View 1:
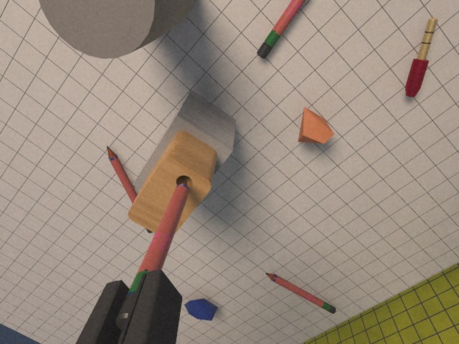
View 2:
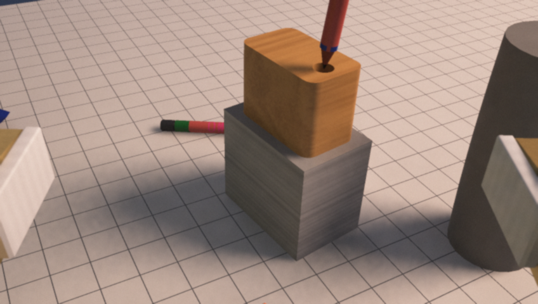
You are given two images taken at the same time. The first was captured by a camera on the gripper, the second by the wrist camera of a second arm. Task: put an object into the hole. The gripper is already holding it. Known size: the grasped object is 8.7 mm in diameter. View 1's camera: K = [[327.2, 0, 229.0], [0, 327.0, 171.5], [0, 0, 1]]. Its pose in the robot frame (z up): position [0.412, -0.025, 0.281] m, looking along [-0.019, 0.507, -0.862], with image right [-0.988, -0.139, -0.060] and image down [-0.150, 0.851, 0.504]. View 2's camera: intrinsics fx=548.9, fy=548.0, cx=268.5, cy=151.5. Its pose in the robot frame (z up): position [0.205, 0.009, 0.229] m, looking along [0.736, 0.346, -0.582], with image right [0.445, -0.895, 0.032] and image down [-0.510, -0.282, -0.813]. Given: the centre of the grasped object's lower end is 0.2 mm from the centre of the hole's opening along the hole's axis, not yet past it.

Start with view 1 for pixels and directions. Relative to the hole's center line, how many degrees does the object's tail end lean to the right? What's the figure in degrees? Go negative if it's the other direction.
-2

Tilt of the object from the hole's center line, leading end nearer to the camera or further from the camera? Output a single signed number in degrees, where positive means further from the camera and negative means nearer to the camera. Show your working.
If it were straight, the object would be seen about 34° from end-on
It's seen about 28° from end-on
Its tail end leans 34 - 28 = 6° nearer to the camera, so its leading end points further from the camera
=> +6

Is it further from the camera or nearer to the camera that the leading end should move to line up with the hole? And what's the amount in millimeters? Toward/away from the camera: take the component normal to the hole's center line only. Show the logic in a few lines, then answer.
View 1: leading end at (185, 182), hole at (184, 182)
View 2: leading end at (323, 68), hole at (323, 67)
Let g be the gap along the axis, d the offset away from view 1's camera, and s the offset to the right in view 1
s ≈ 0.8 mm
In view 1 it looks -0.5 mm out along the axis: 0.56 g + 0.83 d = -0.5
In view 2 it looks -0.3 mm out along the axis: 0.89 g + 0.23 d - 0.38 s = -0.3
Solving: g = 0.2 mm, d = -0.7 mm
=> Further, 0.7 mm
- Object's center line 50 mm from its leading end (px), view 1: (168, 226)
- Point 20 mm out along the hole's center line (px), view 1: (178, 200)
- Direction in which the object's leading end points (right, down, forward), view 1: [0.05, -0.40, 0.91]
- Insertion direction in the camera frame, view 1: [0.06, -0.50, 0.86]
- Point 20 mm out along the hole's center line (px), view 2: (327, 29)
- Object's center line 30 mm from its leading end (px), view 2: (336, 10)
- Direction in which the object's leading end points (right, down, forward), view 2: [-0.14, 0.78, 0.61]
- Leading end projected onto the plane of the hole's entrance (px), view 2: (323, 68)
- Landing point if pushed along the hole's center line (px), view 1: (185, 182)
